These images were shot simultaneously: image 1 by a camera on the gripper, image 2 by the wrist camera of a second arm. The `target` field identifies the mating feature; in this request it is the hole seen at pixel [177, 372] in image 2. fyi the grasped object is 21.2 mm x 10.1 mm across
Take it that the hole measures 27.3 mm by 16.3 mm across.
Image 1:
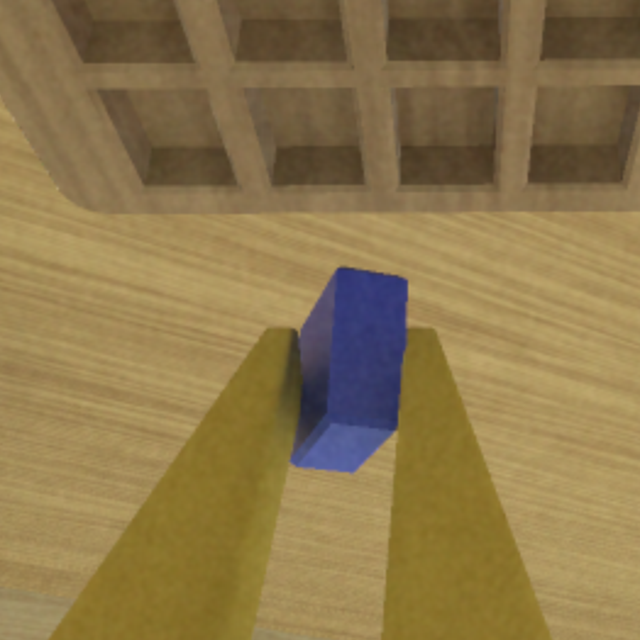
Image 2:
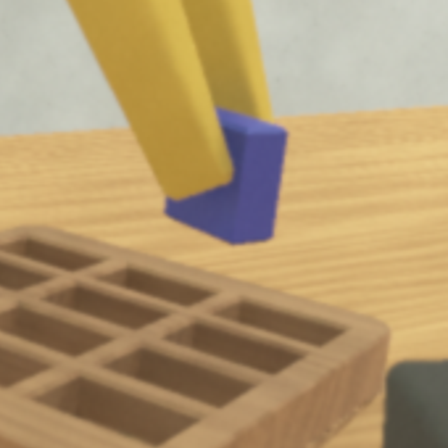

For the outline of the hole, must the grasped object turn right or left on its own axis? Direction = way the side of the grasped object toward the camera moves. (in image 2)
right
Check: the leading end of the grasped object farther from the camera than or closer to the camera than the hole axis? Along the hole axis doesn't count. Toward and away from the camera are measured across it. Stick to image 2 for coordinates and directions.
farther
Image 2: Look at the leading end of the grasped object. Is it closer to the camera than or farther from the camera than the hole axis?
farther
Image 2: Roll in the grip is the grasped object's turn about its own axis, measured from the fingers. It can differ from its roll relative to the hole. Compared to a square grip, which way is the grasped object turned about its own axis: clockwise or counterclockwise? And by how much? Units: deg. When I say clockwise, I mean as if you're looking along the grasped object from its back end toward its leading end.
clockwise, 21 degrees
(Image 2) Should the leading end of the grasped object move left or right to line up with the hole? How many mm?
left, 4.1 mm
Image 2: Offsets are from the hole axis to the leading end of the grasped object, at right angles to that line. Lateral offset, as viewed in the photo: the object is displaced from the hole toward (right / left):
Right
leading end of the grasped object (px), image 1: (351, 300)
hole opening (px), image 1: (308, 144)
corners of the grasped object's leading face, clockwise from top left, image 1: (341, 266), (399, 275), (360, 330), (308, 322)
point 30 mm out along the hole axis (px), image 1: (292, 314)
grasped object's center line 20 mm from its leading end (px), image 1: (344, 434)
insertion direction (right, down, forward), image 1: [0.00, -0.84, 0.54]
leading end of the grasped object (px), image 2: (216, 229)
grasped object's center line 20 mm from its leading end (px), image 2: (229, 127)
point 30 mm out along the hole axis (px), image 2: (195, 225)
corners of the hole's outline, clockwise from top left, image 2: (97, 363), (141, 342), (258, 381), (217, 406)
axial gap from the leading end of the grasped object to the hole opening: 27.7 mm
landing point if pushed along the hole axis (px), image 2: (199, 361)
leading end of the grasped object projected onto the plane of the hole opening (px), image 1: (360, 144)
